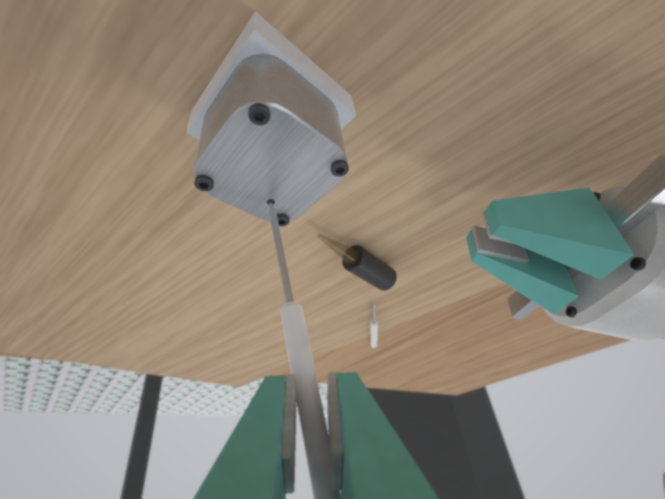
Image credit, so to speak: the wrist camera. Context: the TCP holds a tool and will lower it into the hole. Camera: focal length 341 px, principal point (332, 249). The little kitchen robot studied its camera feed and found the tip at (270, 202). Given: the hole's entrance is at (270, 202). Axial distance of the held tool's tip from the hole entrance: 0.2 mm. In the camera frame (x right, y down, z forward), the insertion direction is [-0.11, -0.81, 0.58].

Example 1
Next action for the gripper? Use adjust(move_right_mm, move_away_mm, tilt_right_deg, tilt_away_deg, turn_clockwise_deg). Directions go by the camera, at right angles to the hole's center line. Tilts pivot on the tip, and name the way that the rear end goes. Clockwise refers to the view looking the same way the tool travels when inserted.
adjust(0.0, 0.2, -9, -9, 0)
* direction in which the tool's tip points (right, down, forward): [-0.23, -0.88, 0.41]
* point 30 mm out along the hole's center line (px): (271, 271)
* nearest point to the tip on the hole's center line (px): (270, 202)
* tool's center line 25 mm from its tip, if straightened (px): (270, 258)
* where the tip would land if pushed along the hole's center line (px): (270, 201)
